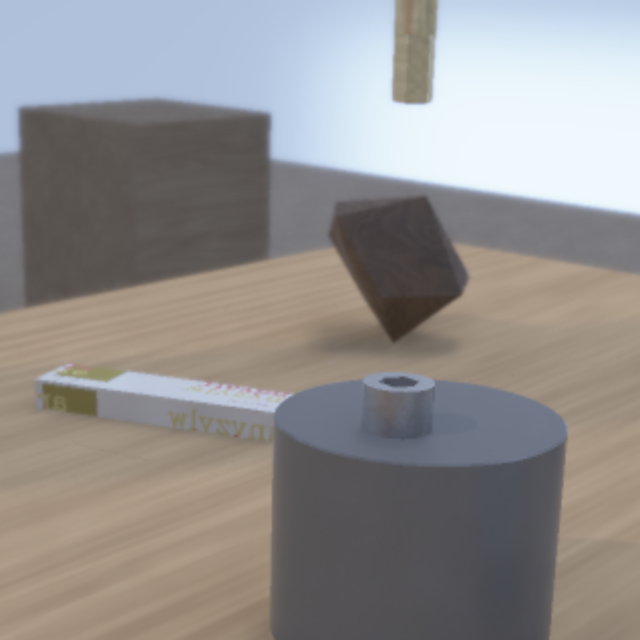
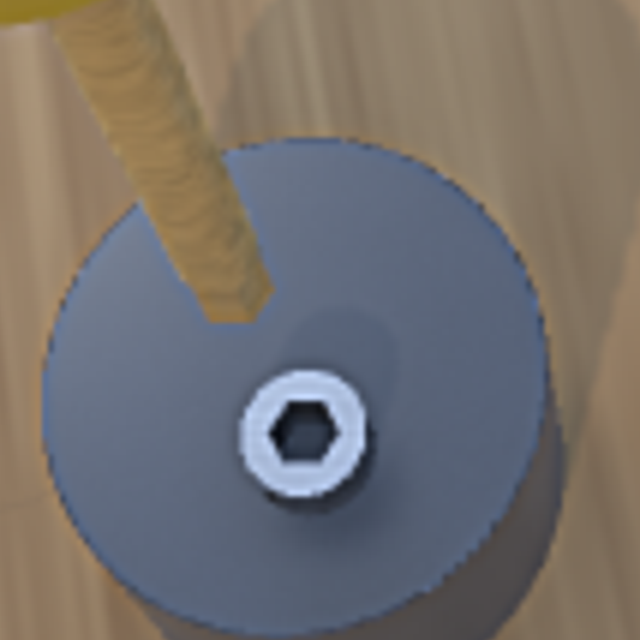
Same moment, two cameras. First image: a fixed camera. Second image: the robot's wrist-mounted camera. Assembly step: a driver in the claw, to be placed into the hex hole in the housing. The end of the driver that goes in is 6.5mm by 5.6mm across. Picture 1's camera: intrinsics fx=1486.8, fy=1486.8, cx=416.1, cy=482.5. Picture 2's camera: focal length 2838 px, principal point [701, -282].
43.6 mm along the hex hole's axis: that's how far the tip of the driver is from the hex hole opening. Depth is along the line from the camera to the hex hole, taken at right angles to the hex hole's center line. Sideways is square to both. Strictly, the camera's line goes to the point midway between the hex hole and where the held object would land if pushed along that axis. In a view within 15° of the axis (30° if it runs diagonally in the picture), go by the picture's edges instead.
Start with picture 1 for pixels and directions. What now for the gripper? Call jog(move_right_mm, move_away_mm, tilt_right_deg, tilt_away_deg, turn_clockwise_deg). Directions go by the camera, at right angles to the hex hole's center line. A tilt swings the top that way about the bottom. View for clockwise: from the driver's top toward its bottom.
jog(0.1, -0.1, 0, 0, 0)
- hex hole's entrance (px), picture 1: [399, 381]
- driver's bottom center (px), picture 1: [412, 102]
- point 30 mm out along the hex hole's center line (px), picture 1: [408, 193]
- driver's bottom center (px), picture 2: [234, 291]
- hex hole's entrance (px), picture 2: [303, 432]
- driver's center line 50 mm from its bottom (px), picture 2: [124, 60]
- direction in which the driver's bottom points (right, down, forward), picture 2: [0.00, 0.47, 0.88]
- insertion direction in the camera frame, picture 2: [0.00, 0.48, 0.88]
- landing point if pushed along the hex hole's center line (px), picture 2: [302, 432]
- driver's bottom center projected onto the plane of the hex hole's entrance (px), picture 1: [398, 381]
